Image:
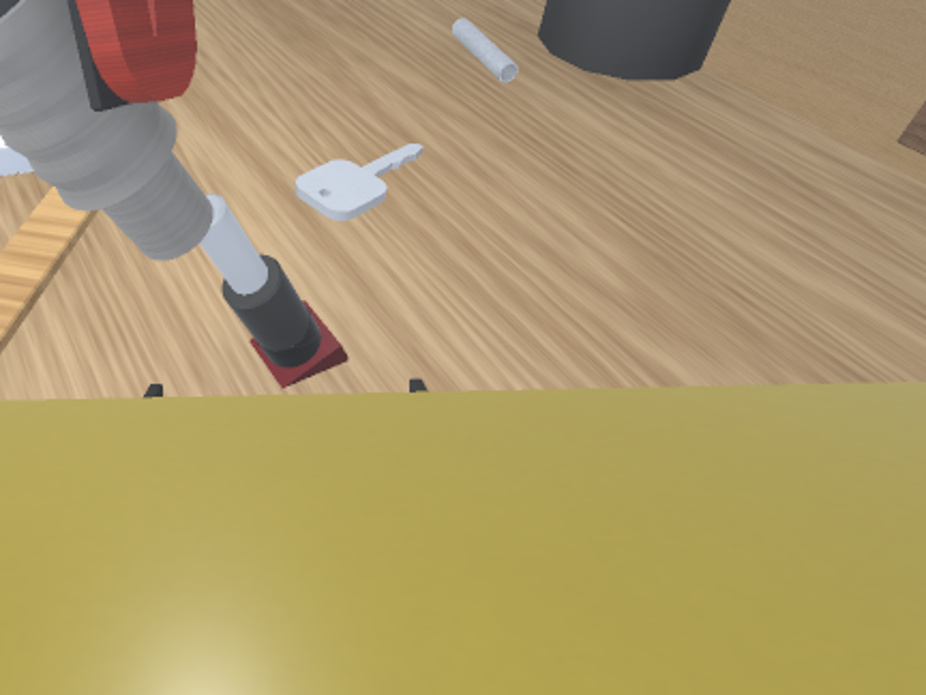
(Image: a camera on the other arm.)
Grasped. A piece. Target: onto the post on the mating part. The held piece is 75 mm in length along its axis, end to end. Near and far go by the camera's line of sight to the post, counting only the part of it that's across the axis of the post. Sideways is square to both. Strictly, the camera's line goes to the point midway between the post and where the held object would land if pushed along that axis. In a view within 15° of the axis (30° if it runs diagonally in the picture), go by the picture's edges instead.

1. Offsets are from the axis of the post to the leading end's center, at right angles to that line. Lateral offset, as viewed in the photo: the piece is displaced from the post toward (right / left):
Left

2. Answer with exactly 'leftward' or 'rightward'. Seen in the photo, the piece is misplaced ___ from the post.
leftward

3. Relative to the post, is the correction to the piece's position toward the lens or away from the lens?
Away from the lens

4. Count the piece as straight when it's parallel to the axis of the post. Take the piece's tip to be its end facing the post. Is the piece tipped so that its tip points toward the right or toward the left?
Its tip points toward the right.

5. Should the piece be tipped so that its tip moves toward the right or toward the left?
Its tip should move toward the left.

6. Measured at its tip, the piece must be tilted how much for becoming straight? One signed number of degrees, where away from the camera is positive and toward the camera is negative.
+4°

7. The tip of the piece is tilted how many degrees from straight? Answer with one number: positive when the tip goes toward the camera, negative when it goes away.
+4°

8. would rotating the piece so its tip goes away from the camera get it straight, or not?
yes
